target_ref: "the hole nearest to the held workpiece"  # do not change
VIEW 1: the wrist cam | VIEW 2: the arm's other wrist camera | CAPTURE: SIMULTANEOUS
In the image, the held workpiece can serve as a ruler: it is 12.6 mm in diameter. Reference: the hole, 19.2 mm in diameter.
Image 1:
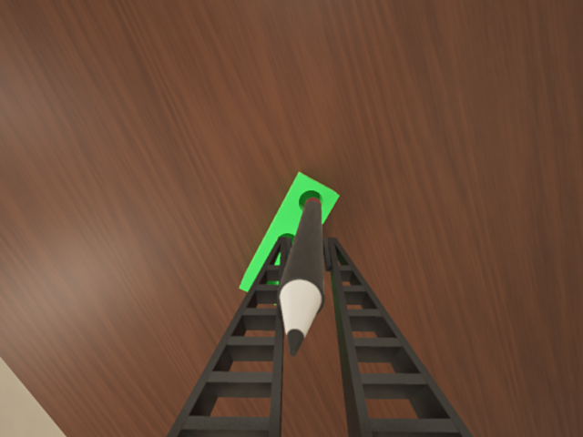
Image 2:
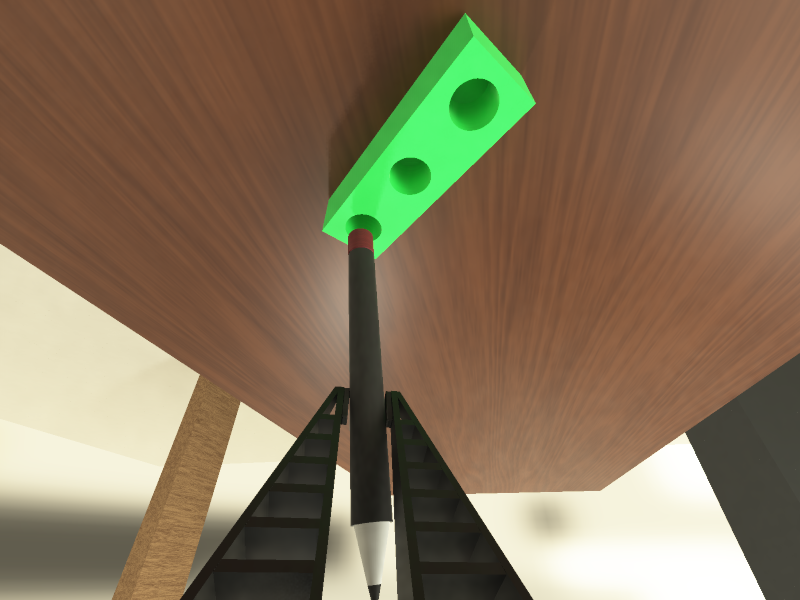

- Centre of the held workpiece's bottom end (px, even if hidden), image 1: (313, 205)
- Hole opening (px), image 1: (310, 202)
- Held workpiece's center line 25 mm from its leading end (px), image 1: (312, 213)
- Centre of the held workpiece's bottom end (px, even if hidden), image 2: (360, 236)
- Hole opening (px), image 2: (363, 228)
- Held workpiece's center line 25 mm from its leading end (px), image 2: (361, 273)
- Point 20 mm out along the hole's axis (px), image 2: (360, 256)
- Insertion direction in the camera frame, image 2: [0.01, -0.79, 0.61]
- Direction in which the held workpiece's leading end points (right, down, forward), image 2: [-0.10, -0.80, 0.59]
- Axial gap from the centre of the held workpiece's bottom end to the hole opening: 7.1 mm
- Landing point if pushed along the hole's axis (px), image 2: (361, 227)
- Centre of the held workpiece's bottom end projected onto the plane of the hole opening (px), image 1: (312, 203)
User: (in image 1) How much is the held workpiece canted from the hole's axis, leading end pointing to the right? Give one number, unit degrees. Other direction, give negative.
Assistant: +6.1
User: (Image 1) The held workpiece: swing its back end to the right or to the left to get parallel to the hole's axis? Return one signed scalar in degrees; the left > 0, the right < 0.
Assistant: -6.1
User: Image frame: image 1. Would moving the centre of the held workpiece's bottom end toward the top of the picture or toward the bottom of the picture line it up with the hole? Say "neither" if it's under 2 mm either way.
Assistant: neither
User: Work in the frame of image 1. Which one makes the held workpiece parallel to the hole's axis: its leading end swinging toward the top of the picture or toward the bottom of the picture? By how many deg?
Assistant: 0.1° down
